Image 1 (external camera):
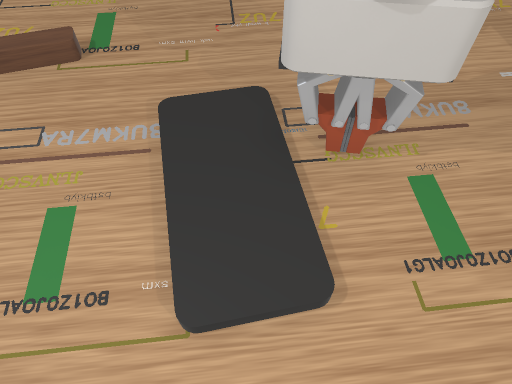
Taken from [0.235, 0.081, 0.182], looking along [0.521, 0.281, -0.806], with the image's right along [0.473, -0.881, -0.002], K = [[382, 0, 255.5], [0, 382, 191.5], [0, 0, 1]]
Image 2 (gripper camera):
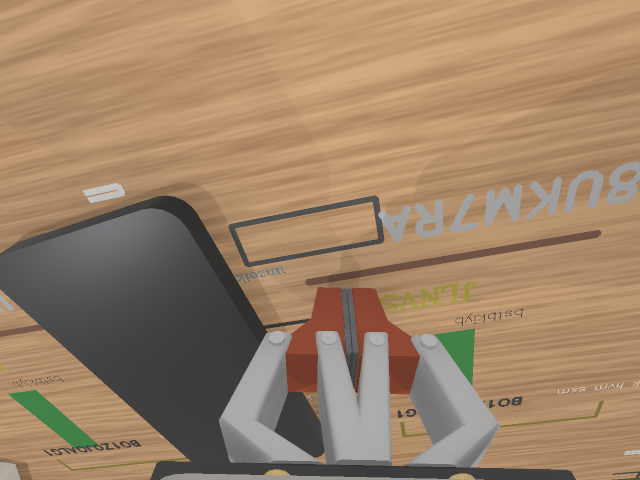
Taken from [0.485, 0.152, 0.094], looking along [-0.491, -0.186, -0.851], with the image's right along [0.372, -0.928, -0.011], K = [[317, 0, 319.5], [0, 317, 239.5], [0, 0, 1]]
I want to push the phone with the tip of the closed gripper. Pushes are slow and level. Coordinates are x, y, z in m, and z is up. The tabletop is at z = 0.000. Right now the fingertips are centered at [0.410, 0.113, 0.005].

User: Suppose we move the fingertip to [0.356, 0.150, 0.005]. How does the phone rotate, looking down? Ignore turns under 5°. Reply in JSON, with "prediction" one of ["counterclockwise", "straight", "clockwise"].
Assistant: {"prediction": "straight"}
